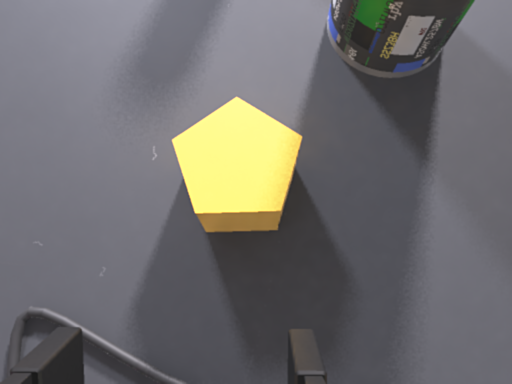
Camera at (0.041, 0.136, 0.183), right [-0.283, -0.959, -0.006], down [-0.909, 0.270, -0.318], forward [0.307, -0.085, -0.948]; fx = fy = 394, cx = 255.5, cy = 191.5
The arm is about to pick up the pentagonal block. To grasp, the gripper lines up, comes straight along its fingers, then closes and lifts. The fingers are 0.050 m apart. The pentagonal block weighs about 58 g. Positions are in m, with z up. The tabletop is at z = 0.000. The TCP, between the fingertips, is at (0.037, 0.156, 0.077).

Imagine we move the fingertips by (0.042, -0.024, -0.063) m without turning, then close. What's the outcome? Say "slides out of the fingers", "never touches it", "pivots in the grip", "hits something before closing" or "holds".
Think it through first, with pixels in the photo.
Open fingertips: (184, 232) and (298, 233)
Their height above the table: 0.014 m
Way in: clear.
The fingers overlap it by 0.009 m from their tips.
Width at the pads: 0.035 m
Once gripped, the pads press on it about 20° from head-on.
Weight: about 58 g
Center of mass: (239, 172)
The pads can hold that.
Answer: holds

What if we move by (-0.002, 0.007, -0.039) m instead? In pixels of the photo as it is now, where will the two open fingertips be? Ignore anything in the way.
(114, 364) and (261, 365)

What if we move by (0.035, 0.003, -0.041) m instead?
(108, 258) and (242, 260)

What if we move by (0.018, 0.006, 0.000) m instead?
(52, 300) and (245, 301)

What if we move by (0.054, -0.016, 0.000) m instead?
(112, 153) and (283, 154)

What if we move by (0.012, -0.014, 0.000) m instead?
(133, 299) and (326, 301)

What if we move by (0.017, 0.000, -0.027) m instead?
(111, 301) and (265, 302)

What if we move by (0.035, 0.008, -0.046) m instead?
(100, 263) and (230, 264)

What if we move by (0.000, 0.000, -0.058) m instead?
(147, 350) and (276, 351)
